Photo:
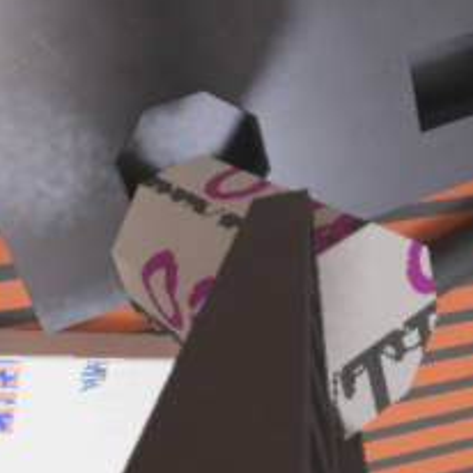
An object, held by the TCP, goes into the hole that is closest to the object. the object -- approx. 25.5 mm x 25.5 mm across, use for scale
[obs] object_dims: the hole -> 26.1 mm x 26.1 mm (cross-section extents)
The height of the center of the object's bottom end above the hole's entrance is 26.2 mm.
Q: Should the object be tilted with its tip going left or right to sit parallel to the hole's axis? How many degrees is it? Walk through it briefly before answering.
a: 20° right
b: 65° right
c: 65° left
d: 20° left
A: Tip at (194, 241)
30 mm back along its center line: (314, 309)
If it were straight, that would be at (240, 350)
The difference has a component of 85.0 px right
At about 8.12 px/mm, that's 85.0 / 8.12 = 10.5 mm
Its back end leans asin(10.5 / 30) = 20° that way, so its tip points left
Answer: a

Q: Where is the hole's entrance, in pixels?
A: (195, 166)

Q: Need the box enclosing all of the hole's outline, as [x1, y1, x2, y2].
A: [119, 95, 266, 232]

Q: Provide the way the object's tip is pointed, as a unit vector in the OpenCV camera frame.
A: [-0.61, -0.23, 0.76]

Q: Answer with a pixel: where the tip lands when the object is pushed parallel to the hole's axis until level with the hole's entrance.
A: (168, 177)
